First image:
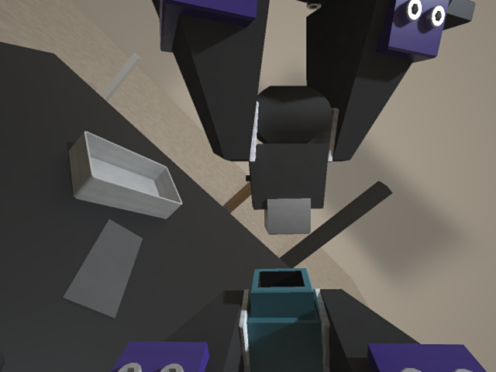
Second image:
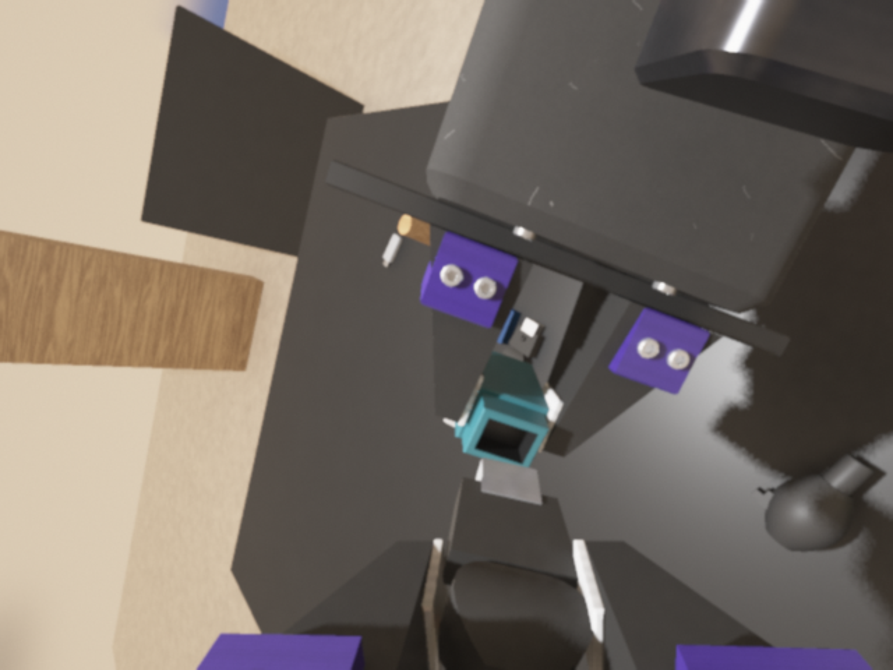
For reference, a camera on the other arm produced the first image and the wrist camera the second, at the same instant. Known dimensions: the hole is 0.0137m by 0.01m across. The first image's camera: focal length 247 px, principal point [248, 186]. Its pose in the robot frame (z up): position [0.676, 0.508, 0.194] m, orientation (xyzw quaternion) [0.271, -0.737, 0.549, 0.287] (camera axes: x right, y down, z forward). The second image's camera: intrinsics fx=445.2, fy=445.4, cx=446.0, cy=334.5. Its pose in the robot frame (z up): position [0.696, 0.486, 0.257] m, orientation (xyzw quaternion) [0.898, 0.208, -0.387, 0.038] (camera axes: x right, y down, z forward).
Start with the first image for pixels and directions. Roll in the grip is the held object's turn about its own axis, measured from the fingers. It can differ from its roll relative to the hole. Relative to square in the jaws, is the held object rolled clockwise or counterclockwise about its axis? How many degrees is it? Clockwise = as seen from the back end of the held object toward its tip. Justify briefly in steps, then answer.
Across its tip, its midline runs from [266, 231] to [305, 230]
Square in the fingers, that would run from [268, 232] to [303, 229]
So it's rolled about 17° clockwise
So: 17° clockwise
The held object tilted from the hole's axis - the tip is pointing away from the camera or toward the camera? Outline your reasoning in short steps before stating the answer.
If it were straight, the held object would be seen about 72° from end-on
It's seen about 76° from end-on
Its back end leans 76 - 72 = 4° away from the camera, so its tip points toward the camera
So: toward
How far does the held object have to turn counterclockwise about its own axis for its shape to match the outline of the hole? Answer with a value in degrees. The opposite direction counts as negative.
-9
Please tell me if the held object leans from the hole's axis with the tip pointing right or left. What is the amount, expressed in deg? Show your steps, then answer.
Tip at [286, 230]
30 mm back along its center line: [286, 130]
If it were straight, that would be at [280, 129]
The difference has a component of 5.8 px right
At about 3.49 px/mm, that's 5.8 / 3.49 = 1.7 mm
Its back end leans asin(1.7 / 30) = 3° that way, so its tip points left
So: 3° left
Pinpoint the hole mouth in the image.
[280, 278]
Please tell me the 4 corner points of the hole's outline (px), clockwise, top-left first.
[259, 271], [301, 270], [305, 286], [257, 287]
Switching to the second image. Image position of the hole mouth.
[505, 441]
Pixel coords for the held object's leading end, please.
[504, 477]
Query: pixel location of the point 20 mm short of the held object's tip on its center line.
[508, 553]
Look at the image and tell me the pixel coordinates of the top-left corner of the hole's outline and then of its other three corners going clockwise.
[488, 417], [538, 434], [522, 464], [473, 448]
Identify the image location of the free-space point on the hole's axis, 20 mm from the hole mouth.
[516, 496]
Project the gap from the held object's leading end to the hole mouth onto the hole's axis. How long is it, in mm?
15.5 mm
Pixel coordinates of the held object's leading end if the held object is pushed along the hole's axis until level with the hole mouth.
[497, 437]
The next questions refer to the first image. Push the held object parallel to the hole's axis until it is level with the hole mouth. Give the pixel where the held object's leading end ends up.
[288, 279]
